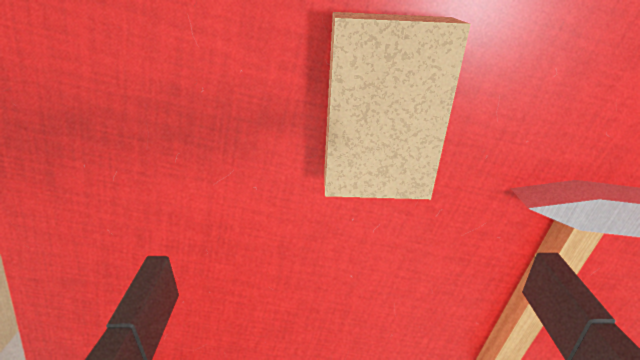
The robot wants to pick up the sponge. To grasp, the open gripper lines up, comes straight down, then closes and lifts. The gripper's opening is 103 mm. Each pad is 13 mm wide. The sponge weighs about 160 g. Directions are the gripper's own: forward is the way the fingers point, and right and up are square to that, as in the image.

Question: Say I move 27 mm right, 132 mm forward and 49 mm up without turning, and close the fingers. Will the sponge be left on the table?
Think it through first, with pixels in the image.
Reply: Open fingertips: [288, 28] and [480, 27]
Their height above the table: 13 mm
Way in: clear.
The fingers overlap it by 16 mm from their tips.
Width at the pads: 66 mm
Once gripped, the pads press on it head-on.
Weight: about 160 g
Center of mass: [384, 111], 48 mm horizontally from the middle of where it's gripped
The pads can hold that.
Answer: No

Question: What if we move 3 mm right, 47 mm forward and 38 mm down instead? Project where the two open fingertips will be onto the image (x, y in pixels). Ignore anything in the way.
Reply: [232, 261] and [458, 259]

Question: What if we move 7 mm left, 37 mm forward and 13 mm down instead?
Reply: [194, 232] and [453, 230]

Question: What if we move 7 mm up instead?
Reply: [170, 258] and [534, 255]

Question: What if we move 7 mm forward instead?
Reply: [182, 258] and [516, 255]
